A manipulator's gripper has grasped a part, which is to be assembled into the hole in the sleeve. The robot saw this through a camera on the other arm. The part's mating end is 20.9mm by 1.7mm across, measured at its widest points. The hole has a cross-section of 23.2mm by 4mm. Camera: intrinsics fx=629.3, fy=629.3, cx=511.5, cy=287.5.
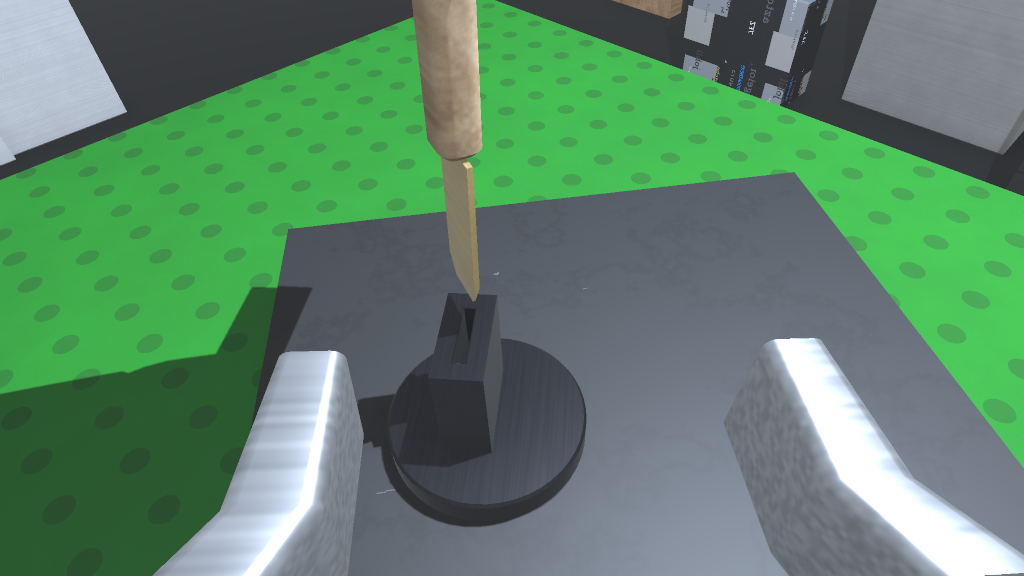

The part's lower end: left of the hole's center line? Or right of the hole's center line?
Right
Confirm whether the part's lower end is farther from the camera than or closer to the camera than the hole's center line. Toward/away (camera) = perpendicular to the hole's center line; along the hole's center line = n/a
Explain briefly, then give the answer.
Tip at [465, 287], hole at [464, 334]
Gap along the axis ≈ 10.0 mm
Pushed straight in, it lands at [468, 308]
Its miss has a component of 25.1 px farther from the camera
Scale that way ≈ 2.27 px/mm
Offset = 25.1 / 2.27 = 11.1 mm
Answer: Farther
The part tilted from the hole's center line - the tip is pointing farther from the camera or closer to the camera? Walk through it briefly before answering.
Tip at [465, 287]
50 mm back along its center line: [455, 151]
If it were straight, that would be at [448, 155]
The difference has a component of 3.0 px farther from the camera
At about 2.08 px/mm, that's 3.0 / 2.08 = 1.4 mm
Its rear end leans asin(1.4 / 50) = 2° that way, so its tip points closer to the camera
Answer: Closer
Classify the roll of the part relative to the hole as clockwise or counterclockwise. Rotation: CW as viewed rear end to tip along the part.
Counterclockwise
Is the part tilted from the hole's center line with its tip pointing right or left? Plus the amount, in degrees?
2° left
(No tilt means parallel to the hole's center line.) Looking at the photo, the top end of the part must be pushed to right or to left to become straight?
left
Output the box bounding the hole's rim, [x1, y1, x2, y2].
[452, 307, 475, 363]
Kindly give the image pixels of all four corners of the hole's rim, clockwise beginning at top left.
[463, 307], [475, 308], [465, 363], [452, 362]
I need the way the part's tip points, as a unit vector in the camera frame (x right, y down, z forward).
[0.01, 0.73, 0.69]
